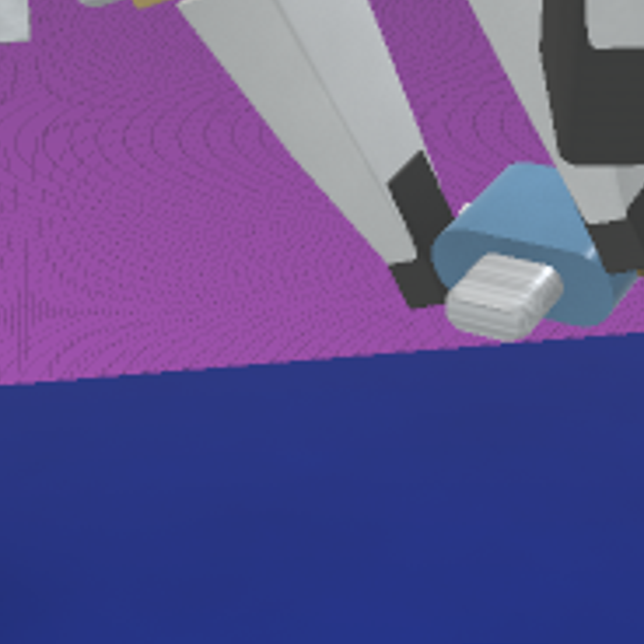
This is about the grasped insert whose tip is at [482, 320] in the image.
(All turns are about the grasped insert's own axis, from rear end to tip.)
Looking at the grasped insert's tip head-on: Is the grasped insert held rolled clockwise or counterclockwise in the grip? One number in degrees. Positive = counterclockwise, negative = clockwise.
-22
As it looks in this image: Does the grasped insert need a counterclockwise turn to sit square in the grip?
Yes
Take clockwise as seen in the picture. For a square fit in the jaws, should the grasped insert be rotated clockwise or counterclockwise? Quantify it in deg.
22° counterclockwise
